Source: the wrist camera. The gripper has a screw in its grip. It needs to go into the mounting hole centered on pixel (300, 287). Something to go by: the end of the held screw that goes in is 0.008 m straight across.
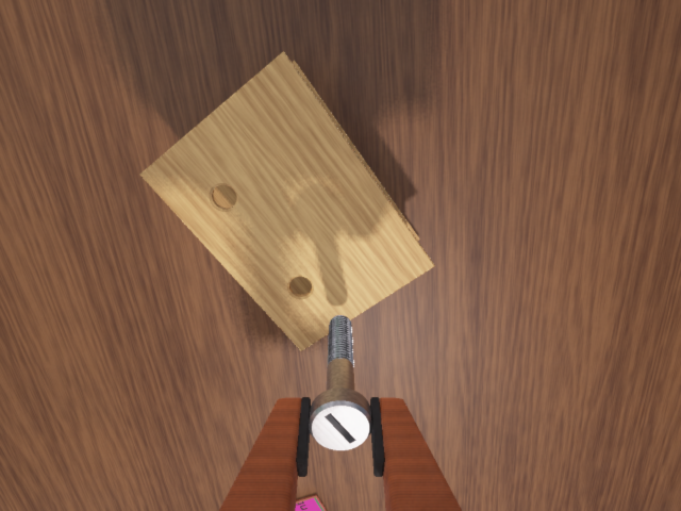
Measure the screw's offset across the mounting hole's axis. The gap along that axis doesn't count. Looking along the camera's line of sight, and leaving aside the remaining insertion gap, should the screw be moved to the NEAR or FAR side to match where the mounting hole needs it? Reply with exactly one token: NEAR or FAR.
NEAR
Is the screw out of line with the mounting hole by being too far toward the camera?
No
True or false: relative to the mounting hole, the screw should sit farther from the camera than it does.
False
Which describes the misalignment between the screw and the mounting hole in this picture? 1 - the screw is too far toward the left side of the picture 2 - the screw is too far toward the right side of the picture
2
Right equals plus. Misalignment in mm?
15.3 mm
